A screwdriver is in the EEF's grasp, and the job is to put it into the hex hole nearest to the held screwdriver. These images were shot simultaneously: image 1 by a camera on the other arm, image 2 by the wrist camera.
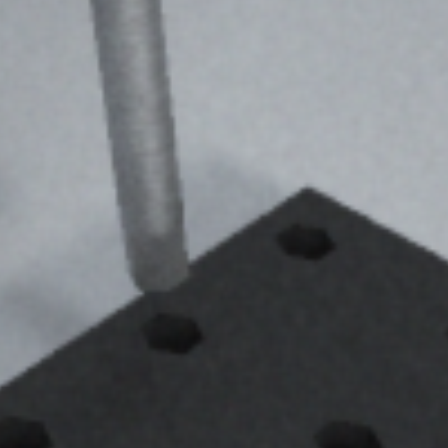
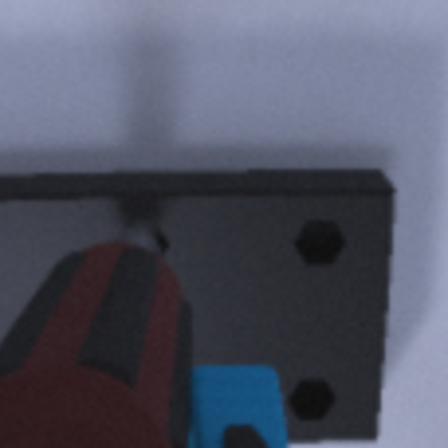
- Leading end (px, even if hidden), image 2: [136, 250]
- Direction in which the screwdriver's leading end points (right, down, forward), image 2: [0.07, -0.27, 0.96]
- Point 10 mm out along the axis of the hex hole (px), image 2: [144, 264]
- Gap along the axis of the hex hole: 0.0097 m
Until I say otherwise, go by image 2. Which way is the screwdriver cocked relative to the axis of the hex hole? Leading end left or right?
Right
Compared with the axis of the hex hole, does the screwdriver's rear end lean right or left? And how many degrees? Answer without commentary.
Left, 4°
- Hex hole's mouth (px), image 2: [142, 245]
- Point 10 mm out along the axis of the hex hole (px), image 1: [178, 279]
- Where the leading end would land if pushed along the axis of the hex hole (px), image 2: [134, 232]
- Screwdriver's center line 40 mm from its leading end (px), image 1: [127, 19]
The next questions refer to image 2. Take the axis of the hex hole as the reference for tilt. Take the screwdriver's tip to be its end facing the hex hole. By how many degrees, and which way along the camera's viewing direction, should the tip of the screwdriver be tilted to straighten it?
11° toward the camera
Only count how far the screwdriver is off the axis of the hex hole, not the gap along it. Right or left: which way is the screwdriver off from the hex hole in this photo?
It's off to the left.
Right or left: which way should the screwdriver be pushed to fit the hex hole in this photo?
It should be pushed to the right.
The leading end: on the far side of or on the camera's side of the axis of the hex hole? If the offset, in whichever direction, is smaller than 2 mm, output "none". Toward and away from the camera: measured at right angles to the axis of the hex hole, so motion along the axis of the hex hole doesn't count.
Camera's side
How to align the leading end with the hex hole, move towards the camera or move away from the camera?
Away
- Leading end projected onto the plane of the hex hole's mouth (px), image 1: [152, 330]
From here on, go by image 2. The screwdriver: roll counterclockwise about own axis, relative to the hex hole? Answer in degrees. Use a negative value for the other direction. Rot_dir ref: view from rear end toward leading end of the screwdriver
-2
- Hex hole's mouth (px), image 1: [171, 333]
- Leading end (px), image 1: [159, 277]
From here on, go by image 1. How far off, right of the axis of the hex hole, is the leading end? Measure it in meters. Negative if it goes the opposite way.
-0.0028
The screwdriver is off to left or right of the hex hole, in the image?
Left
